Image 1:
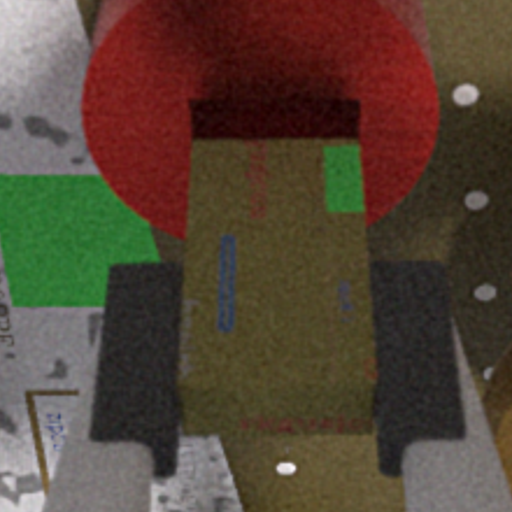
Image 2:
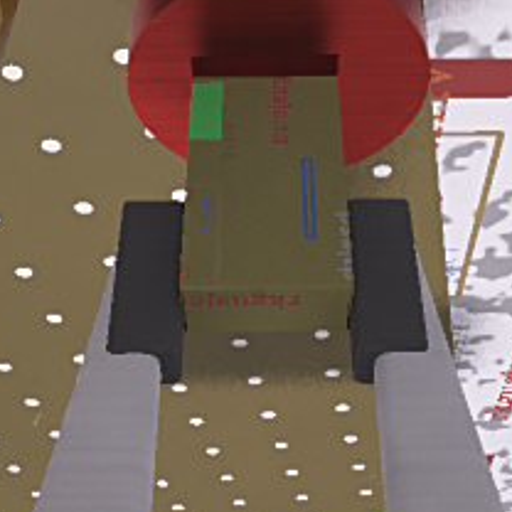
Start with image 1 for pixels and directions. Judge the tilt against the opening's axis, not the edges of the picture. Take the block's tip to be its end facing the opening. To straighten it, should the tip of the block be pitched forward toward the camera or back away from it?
The tip should be pitched back away from the camera.
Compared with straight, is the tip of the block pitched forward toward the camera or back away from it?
The tip is pitched forward toward the camera.
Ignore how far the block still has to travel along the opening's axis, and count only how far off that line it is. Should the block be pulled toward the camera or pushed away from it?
pulled
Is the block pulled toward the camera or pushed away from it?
pushed
